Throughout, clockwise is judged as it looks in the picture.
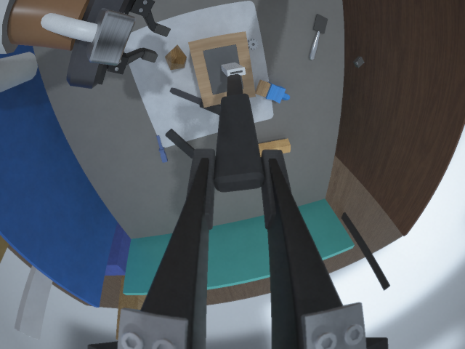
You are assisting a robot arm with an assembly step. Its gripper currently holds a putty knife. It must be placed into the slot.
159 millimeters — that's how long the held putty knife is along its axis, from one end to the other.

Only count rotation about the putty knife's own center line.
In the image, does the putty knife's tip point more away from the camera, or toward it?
Away

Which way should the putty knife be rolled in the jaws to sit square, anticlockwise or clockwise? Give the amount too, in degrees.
Clockwise, 10°
